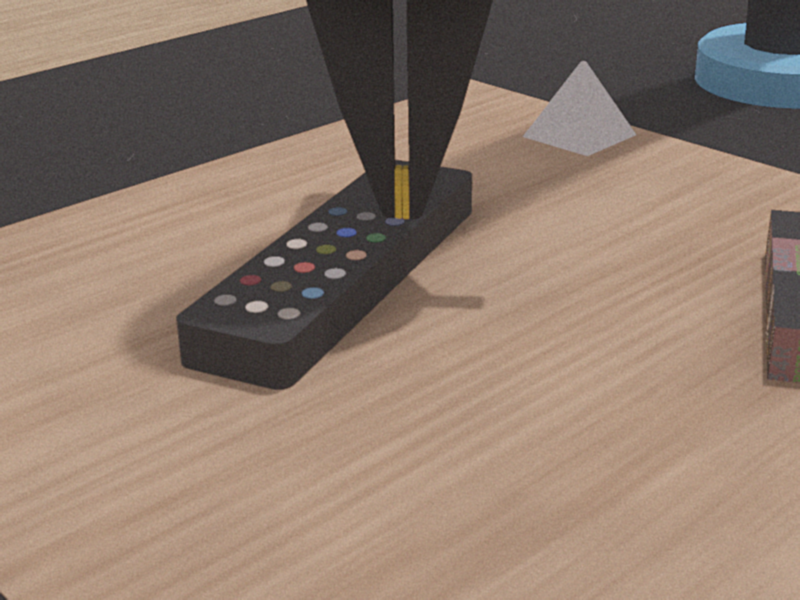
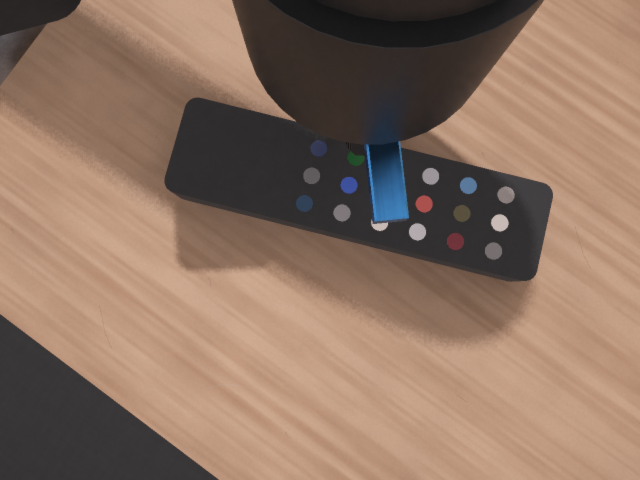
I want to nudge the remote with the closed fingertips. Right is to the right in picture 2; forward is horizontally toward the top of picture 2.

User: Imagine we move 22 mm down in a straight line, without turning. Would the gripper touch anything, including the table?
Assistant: Yes.
